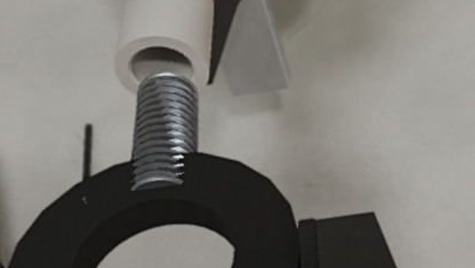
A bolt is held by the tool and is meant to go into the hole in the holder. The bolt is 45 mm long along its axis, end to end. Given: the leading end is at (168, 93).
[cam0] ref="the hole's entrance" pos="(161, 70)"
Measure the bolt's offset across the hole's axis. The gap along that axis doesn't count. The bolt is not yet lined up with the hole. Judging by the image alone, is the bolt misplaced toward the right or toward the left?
Toward the right
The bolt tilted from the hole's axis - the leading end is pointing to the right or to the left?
left
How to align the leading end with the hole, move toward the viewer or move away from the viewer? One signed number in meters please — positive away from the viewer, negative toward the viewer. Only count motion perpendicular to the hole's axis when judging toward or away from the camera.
+0.0027
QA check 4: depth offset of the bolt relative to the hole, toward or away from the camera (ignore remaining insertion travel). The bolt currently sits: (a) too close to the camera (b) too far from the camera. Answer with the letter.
a
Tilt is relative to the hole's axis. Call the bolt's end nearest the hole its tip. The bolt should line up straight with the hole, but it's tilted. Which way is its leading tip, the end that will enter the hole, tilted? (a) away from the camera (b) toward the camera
a
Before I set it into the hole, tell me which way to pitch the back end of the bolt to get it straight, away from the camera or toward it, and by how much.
Away from the camera by 3°
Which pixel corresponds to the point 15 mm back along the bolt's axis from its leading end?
(163, 178)
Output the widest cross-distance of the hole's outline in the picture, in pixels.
63
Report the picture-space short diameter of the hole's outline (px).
43
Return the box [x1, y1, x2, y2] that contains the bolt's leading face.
[138, 70, 198, 114]
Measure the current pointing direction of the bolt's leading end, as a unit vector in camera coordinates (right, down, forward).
[-0.12, -0.76, 0.64]
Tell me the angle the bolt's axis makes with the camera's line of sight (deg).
42
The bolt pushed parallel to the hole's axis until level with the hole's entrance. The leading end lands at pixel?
(172, 57)
